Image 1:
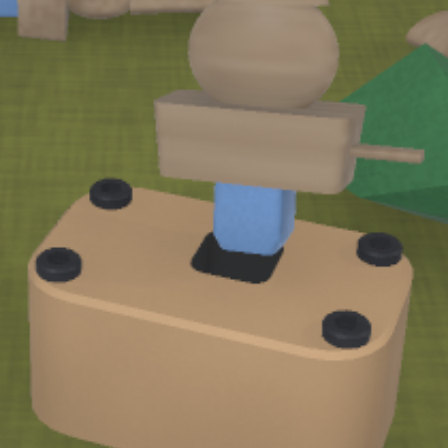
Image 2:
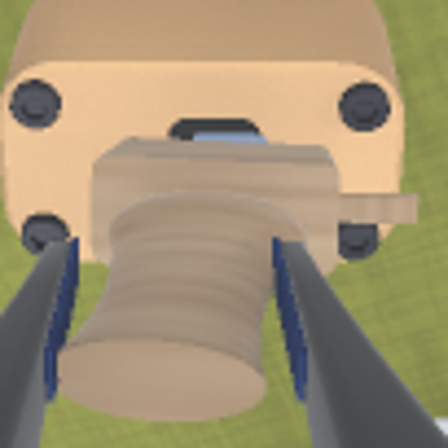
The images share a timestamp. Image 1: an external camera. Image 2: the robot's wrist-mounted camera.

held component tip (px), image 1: [253, 245]
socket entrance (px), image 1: [237, 256]
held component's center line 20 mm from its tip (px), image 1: [259, 105]
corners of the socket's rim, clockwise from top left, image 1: [211, 228], [286, 243], [264, 285], [187, 268]
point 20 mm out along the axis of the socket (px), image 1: [244, 132]
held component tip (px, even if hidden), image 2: [231, 167]
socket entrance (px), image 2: [214, 157]
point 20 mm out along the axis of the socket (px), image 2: [211, 252]
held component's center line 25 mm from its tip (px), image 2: [209, 230]
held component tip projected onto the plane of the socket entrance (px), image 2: [231, 157]
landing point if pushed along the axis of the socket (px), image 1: [252, 259]
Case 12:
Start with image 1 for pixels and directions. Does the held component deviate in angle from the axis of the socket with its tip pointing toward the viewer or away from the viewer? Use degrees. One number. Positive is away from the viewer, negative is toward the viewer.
-18
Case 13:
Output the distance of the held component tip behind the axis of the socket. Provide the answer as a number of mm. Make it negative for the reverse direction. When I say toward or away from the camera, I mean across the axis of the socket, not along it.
-1
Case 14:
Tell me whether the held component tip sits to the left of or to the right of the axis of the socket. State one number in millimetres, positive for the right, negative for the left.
2
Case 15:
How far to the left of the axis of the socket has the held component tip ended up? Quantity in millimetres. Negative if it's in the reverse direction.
-2
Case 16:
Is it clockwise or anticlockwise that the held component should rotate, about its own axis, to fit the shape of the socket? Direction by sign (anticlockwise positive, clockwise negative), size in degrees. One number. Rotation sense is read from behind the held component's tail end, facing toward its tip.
0
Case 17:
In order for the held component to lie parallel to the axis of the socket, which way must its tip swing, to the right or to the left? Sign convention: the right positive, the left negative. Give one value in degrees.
-1
